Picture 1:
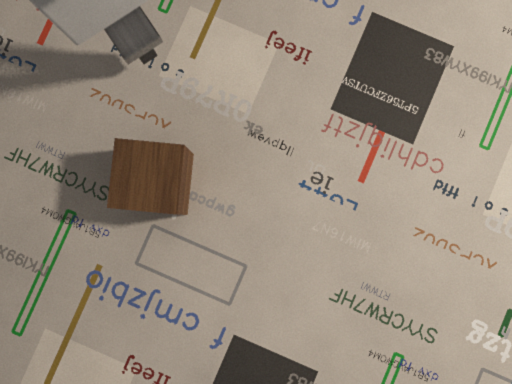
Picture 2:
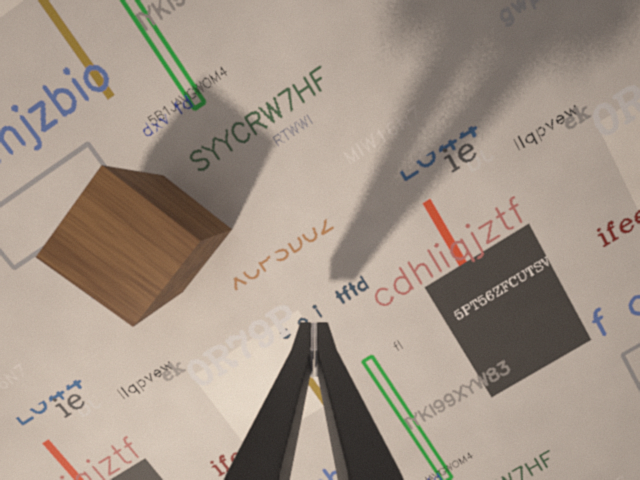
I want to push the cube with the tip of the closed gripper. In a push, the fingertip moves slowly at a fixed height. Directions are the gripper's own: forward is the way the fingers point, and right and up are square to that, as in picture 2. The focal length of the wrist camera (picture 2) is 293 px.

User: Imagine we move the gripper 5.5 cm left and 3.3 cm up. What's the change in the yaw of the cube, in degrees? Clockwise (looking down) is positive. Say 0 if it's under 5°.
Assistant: 0

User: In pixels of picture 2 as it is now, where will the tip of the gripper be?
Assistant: (174, 256)

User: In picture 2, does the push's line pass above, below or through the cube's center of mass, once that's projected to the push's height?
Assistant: Through it
